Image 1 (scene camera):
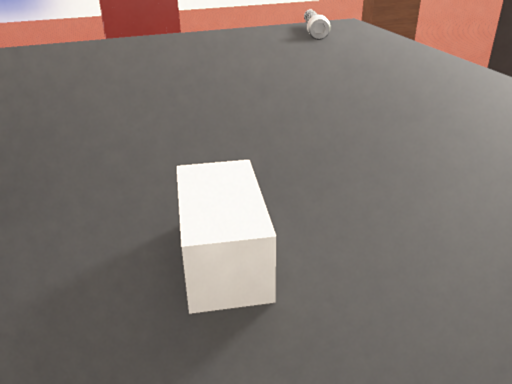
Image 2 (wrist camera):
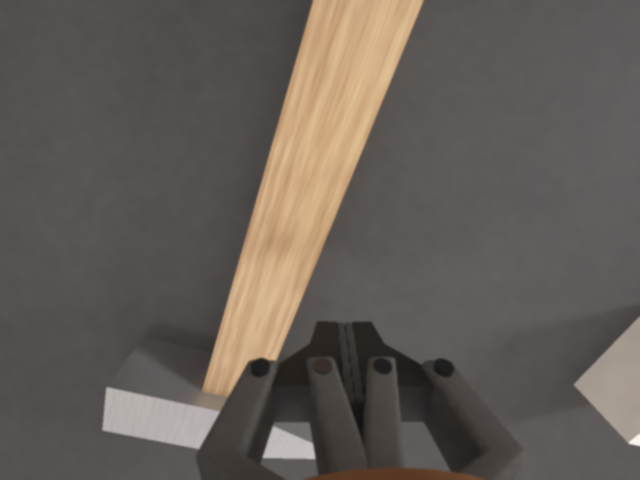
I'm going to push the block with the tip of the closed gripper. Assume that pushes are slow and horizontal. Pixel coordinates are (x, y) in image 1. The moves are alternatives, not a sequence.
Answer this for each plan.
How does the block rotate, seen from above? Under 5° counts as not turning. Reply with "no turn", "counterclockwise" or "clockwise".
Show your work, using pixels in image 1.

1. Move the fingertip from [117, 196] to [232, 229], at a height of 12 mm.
Center of mass: [222, 229]
Looking along the push, its line passes 5 mm left of the center of mass.
Pushing on the left turns it clockwise.
Answer: clockwise

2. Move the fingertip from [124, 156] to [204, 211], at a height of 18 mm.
Center of mass: [222, 229]
The line of the push goes through the center of mass.
That leaves almost no lever to turn it.
Answer: no turn
